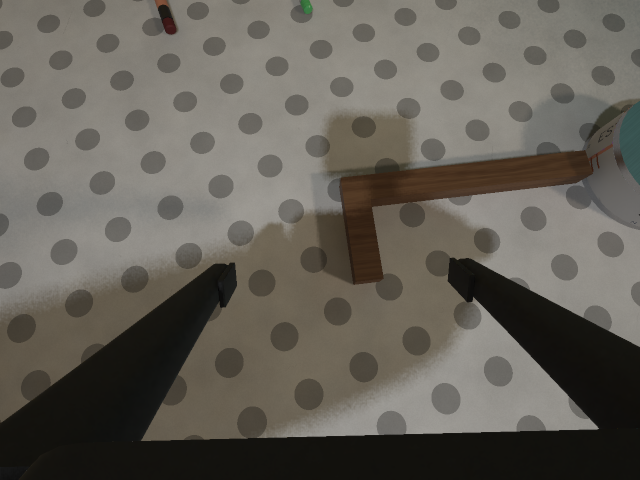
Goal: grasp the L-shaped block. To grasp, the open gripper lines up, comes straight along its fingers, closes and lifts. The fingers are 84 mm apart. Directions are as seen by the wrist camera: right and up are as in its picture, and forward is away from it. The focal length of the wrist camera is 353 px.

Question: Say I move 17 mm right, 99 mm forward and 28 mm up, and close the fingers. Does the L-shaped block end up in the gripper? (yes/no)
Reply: yes
